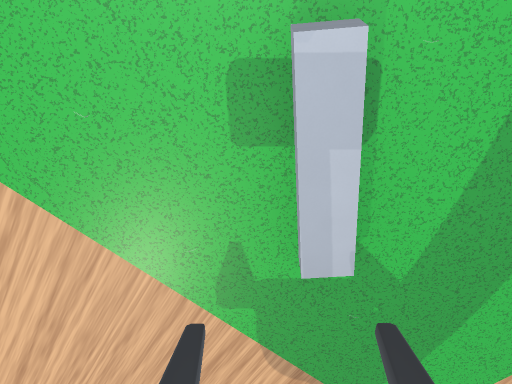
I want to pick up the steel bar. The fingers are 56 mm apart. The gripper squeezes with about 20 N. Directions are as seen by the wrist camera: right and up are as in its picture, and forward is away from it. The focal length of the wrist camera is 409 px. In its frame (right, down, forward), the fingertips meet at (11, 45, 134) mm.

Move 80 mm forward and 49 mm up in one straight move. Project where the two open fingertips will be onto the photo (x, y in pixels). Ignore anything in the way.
(224, 184) and (331, 183)

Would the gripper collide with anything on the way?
Yes
